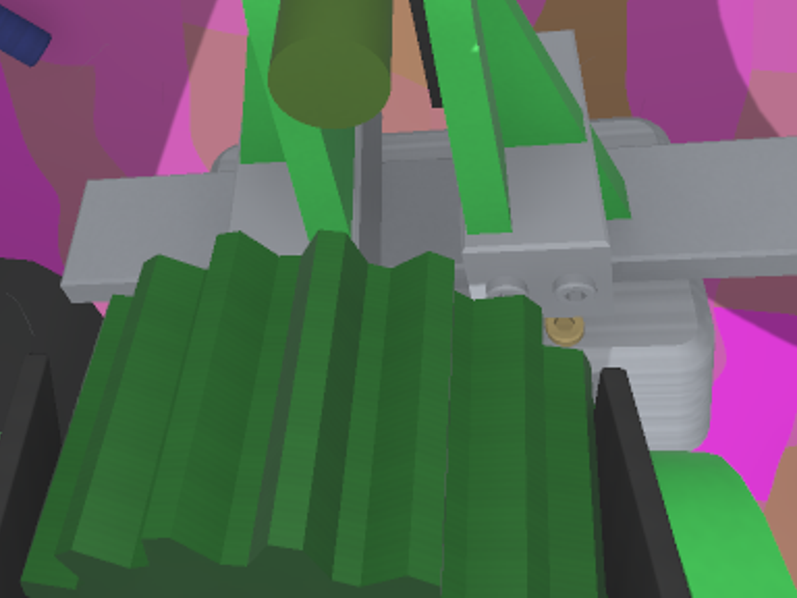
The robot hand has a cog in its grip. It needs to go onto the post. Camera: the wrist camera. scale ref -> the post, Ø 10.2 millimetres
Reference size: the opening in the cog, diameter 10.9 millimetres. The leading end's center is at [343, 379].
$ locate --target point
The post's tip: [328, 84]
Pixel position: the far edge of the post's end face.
[325, 128]
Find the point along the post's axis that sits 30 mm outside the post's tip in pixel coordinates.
[293, 447]
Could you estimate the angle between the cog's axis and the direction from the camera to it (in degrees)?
63
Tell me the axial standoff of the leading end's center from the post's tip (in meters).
0.0245
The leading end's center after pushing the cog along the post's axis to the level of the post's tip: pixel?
[359, 100]
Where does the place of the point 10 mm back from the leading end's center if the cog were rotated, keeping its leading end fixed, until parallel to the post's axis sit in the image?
[332, 551]
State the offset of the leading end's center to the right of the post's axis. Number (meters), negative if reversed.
0.0026
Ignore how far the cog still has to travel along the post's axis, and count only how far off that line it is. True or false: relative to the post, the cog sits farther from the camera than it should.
True
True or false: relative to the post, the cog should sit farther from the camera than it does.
False
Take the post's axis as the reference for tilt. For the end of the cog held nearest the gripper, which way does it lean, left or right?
left
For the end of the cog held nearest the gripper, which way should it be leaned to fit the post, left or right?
right
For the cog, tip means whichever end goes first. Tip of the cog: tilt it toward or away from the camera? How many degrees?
Away, 6°
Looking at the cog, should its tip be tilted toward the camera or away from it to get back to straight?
away
